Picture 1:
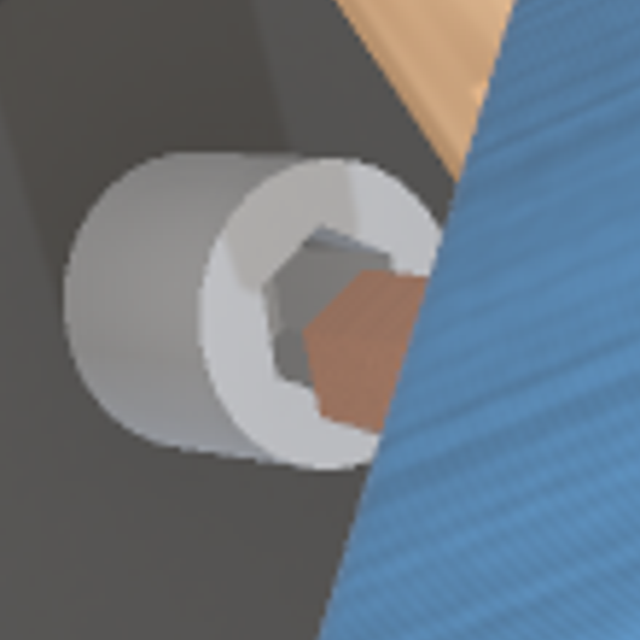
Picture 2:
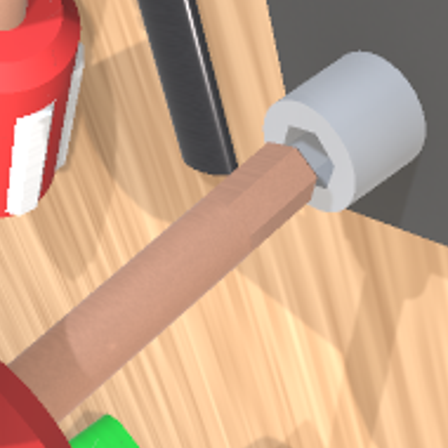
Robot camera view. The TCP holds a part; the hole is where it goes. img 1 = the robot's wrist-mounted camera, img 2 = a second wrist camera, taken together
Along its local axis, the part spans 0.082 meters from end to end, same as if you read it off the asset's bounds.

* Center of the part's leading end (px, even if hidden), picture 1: (372, 354)
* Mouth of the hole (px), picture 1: (335, 314)
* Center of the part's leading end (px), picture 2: (292, 168)
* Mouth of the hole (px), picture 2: (307, 157)
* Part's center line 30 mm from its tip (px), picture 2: (76, 356)
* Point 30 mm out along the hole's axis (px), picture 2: (76, 319)
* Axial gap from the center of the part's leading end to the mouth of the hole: 3.0 mm
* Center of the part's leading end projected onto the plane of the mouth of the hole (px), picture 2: (314, 152)
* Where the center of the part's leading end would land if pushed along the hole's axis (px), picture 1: (328, 349)

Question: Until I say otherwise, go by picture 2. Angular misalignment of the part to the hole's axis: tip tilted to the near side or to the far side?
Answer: Far side

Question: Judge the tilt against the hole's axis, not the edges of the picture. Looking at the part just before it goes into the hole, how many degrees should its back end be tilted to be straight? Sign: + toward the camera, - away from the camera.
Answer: -2°

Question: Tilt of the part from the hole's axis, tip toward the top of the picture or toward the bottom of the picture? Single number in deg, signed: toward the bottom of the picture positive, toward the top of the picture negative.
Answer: -5

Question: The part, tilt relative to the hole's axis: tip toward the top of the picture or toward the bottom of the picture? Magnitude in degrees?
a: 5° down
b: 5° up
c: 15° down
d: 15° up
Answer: b

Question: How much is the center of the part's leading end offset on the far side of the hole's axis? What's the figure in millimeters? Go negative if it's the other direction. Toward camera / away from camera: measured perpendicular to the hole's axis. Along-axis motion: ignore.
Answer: -1.4

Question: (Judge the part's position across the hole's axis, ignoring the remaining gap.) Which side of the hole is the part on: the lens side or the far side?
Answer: the lens side

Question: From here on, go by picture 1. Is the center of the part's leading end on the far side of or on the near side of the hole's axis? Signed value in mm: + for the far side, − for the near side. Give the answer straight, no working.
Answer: -0.2
